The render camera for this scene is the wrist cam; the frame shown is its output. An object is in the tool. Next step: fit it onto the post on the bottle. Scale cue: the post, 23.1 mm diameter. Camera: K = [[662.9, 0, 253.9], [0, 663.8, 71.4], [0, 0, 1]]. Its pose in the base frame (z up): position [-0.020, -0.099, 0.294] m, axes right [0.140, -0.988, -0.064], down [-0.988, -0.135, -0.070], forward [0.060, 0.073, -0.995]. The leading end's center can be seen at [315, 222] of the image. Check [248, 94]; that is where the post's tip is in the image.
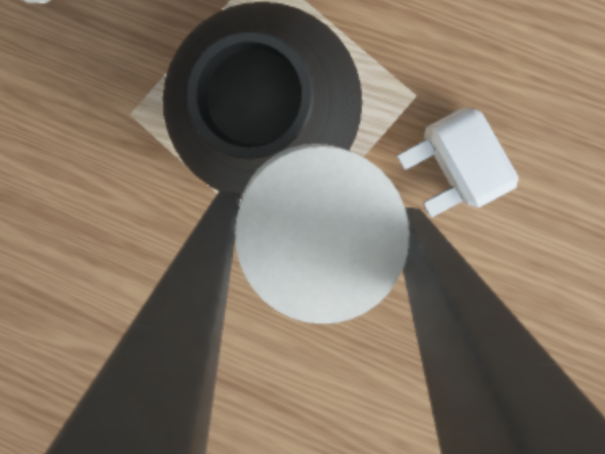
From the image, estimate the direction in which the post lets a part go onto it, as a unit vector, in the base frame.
[0.00, 0.00, -1.00]
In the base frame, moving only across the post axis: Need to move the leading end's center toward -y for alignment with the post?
no
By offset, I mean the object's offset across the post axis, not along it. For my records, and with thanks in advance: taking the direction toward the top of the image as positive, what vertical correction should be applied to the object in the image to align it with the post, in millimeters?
+22.4 mm
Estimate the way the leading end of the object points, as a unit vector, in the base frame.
[0.00, 0.06, -1.00]
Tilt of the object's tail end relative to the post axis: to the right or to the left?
right
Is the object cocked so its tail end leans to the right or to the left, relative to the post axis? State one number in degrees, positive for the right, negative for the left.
3
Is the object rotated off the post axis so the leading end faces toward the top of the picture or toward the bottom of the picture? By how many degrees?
1° up
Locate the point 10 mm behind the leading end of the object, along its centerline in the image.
[321, 233]
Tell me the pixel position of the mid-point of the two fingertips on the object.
[317, 211]
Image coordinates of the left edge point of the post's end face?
[187, 94]
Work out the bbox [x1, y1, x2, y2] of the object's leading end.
[237, 144, 394, 302]
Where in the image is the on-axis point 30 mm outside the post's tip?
[232, 86]
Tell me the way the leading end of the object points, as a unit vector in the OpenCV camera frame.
[0.00, 0.06, 1.00]
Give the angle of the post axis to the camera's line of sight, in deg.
5
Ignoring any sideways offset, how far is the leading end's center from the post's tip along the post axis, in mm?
Can't tell exactly when looking along the axis: roughly 0 to 9 mm. A side view would settle it.
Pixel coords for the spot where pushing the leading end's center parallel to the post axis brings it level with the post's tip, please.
[315, 221]
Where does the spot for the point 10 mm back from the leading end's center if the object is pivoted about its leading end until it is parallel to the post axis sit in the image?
[317, 232]
